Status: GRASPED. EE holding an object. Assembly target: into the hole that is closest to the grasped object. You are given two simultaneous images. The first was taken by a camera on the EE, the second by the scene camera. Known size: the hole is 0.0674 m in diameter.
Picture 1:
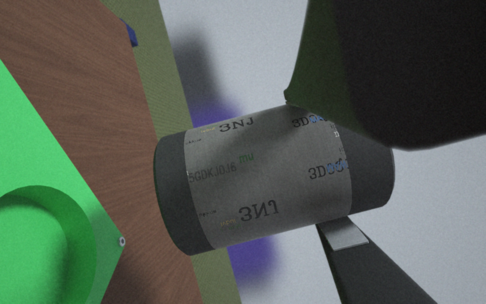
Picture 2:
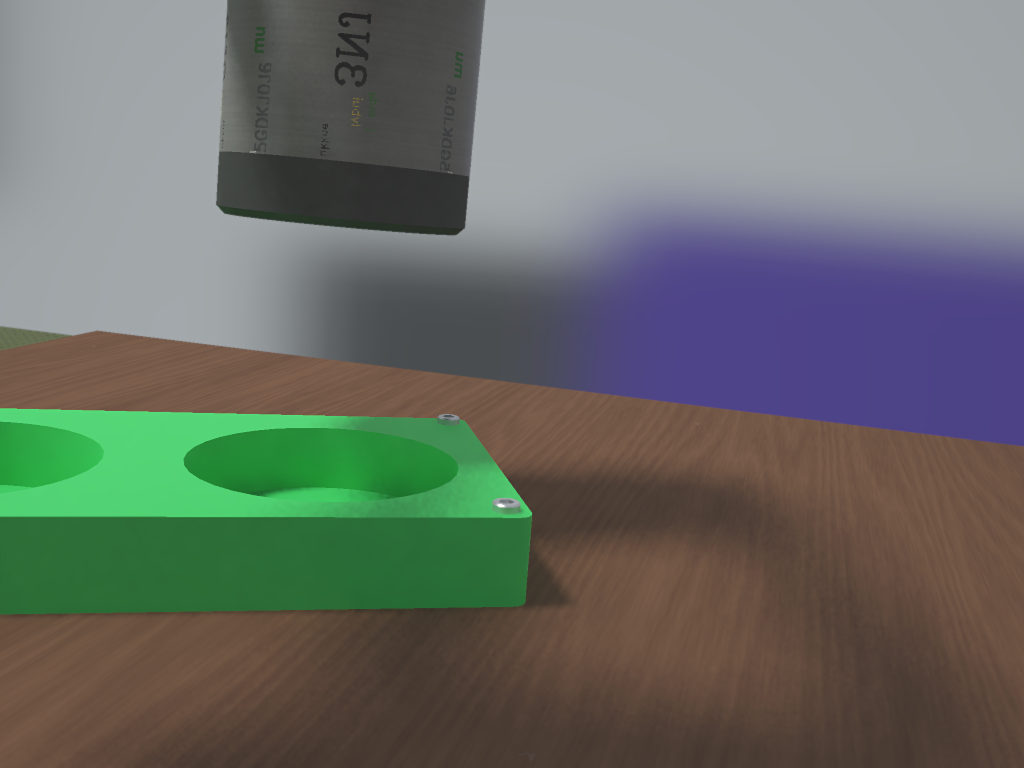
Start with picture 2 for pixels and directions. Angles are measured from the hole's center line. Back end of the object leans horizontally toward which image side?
Right

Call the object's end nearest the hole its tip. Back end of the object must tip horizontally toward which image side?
Left

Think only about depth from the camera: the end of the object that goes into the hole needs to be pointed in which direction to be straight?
Away from the camera

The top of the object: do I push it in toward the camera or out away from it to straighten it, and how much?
In toward the camera, 2 degrees

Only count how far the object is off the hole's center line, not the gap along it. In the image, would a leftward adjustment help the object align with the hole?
Yes

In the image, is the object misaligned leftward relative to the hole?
No

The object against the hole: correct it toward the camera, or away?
toward the camera
